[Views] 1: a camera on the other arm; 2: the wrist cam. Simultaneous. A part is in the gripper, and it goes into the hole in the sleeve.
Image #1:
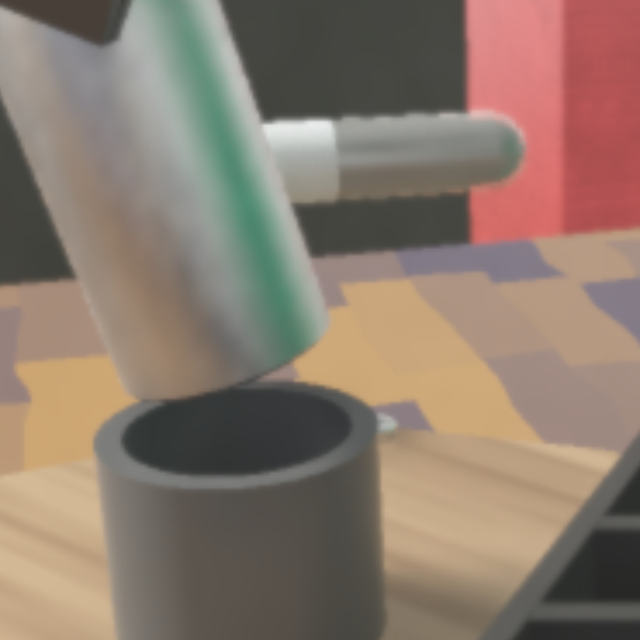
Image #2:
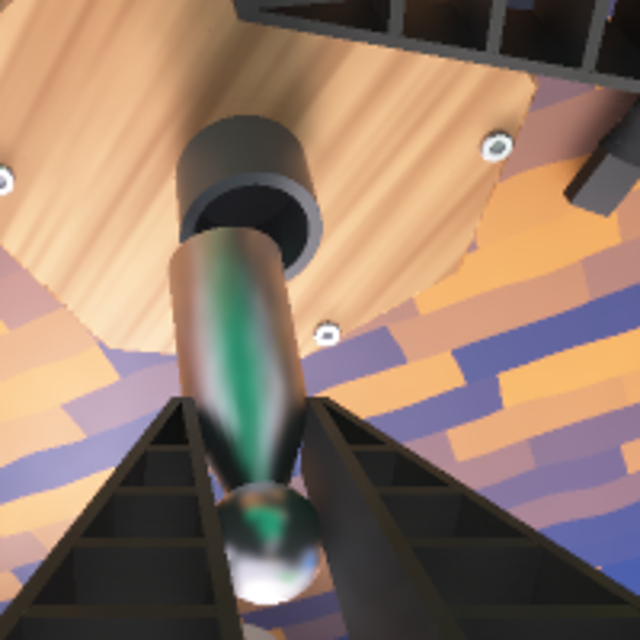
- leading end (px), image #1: (229, 355)
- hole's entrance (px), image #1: (238, 430)
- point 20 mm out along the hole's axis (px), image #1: (222, 228)
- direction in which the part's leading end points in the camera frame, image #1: [0.25, 0.89, 0.39]
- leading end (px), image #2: (224, 263)
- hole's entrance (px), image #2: (250, 235)
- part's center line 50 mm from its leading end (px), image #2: (260, 509)
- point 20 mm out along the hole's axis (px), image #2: (261, 301)
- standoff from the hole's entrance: 5.6 mm
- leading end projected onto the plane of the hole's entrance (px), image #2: (221, 245)
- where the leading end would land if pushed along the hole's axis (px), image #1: (233, 408)
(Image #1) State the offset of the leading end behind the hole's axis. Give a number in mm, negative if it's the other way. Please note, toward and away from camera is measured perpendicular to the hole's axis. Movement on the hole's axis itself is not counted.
5.7
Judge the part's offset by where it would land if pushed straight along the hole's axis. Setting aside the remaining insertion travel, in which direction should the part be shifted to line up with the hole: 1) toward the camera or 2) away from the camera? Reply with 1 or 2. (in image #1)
1
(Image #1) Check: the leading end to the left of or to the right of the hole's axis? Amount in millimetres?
left, 0.3 mm
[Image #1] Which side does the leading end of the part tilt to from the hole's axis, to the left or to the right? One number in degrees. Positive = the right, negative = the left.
15
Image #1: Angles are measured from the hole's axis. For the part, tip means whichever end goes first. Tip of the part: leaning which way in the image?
Right
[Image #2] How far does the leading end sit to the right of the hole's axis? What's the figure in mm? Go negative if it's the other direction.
-5.6
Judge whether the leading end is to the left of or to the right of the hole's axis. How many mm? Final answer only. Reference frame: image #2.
left, 5.6 mm
